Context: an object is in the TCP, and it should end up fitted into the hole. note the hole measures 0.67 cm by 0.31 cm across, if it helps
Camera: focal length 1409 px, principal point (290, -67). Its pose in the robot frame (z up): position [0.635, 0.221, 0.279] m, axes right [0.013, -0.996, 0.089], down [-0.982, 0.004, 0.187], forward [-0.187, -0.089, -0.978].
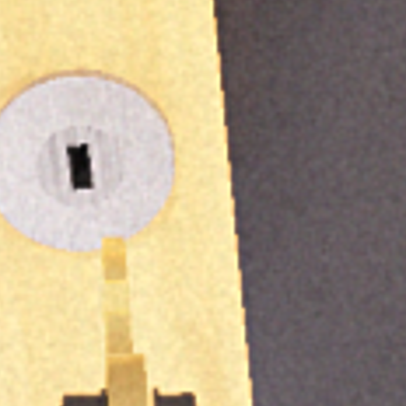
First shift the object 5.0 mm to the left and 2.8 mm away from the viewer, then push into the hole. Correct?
Not yet. Swing the object's rear end 3 degrees to the left and 4 degrees toward the viewer, pivoting on its leading end. Turn it 7 degrees anticlockwise, as seen from its rear end. Then make that move, and guide it straight in.
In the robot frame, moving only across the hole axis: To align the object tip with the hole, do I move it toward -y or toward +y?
+y
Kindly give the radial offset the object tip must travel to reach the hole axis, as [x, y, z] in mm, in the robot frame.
[-2.4, 5.3, -0.1]
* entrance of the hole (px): (80, 166)
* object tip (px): (113, 243)
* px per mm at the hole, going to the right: 7.3
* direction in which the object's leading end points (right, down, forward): [-0.15, -0.33, 0.93]
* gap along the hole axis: 27.1 mm
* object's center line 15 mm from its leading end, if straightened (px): (109, 308)
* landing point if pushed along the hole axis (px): (118, 150)
